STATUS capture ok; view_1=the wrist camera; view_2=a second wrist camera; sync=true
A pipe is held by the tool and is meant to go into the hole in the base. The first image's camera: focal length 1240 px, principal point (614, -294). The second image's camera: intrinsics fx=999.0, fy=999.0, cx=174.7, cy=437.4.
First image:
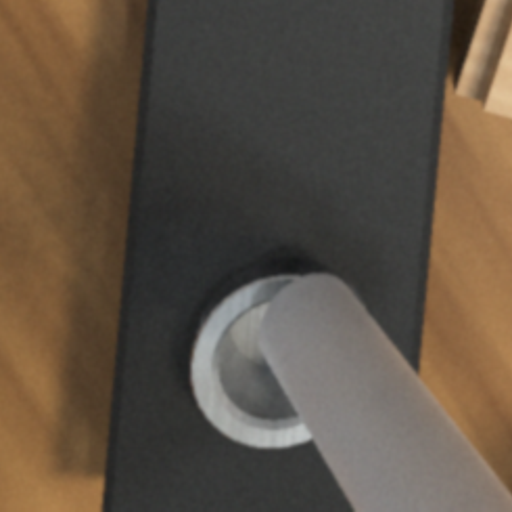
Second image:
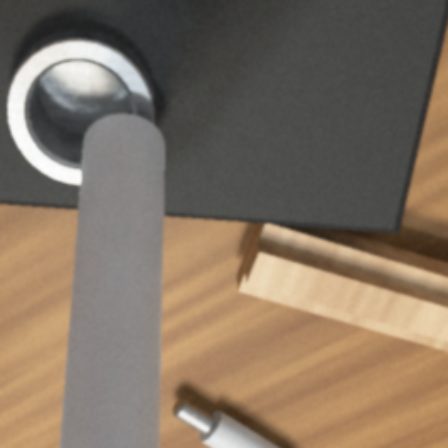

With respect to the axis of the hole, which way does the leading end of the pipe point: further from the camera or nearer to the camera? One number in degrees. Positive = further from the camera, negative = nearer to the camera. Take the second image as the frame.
-20

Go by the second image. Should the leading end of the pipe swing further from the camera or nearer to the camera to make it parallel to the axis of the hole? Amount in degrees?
20° further

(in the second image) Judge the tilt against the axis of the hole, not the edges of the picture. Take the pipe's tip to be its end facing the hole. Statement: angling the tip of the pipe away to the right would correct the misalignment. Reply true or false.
true

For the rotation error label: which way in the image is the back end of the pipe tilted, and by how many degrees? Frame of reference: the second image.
Right, 4°

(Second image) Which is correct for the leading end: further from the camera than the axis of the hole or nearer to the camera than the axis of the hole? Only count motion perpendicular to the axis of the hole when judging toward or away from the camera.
further

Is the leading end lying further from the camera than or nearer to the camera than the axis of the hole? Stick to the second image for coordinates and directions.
further
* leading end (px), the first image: (307, 322)
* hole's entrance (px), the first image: (280, 363)
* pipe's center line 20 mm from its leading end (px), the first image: (351, 386)
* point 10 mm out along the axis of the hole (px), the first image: (276, 399)
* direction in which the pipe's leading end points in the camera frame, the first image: [-0.52, -0.03, 0.85]
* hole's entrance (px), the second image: (80, 116)
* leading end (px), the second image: (124, 146)
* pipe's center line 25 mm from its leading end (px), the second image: (119, 245)
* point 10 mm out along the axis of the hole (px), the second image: (76, 135)
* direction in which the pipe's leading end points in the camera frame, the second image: [0.01, -0.85, 0.53]
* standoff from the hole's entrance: 4.1 mm
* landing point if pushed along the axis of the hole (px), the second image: (125, 138)
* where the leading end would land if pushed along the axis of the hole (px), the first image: (309, 309)

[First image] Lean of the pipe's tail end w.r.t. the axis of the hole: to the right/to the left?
right

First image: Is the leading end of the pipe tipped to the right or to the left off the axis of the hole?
left
